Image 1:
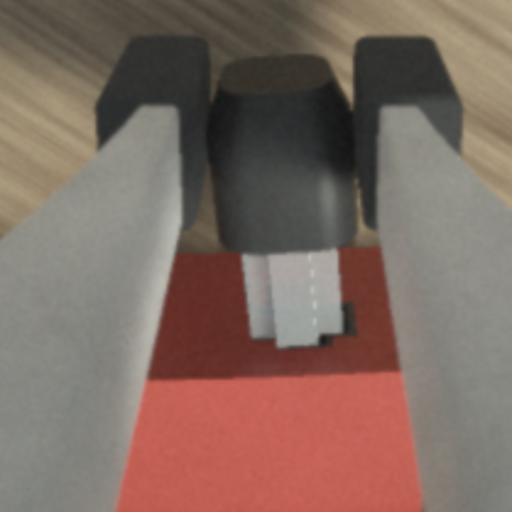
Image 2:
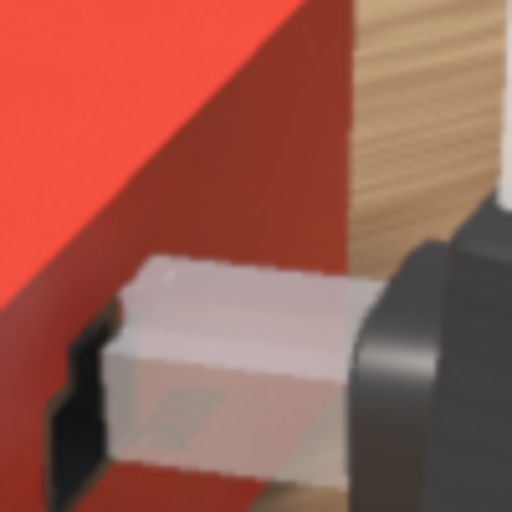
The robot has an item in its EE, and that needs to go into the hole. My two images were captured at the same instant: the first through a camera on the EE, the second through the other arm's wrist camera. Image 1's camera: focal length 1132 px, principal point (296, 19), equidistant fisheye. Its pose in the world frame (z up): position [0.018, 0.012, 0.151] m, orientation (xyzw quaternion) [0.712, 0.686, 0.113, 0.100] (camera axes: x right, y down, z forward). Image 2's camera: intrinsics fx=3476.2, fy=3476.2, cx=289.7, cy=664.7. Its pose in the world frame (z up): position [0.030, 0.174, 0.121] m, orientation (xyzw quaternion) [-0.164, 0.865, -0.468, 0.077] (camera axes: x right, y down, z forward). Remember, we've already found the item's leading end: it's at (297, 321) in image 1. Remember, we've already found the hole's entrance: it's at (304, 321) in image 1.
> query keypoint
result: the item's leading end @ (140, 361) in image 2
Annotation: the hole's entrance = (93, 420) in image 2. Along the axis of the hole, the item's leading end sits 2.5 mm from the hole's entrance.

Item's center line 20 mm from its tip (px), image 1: (285, 189)
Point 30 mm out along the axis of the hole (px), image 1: (297, 115)
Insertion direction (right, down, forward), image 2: [-0.93, -0.21, 0.29]
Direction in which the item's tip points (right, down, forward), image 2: [-0.95, -0.14, 0.29]
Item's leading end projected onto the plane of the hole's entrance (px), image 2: (99, 352)
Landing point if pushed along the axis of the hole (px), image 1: (297, 337)
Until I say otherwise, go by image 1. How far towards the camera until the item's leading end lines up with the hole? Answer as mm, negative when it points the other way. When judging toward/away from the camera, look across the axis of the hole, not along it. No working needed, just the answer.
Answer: -4.0
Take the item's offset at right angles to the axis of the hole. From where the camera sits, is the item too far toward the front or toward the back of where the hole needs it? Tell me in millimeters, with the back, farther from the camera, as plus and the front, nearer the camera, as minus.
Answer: -4.0 mm
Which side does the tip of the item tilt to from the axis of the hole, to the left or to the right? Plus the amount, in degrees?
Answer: 2° right
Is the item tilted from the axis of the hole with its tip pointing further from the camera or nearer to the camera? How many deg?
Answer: 4° further
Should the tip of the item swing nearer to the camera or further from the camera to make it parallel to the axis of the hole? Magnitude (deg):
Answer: 4° nearer
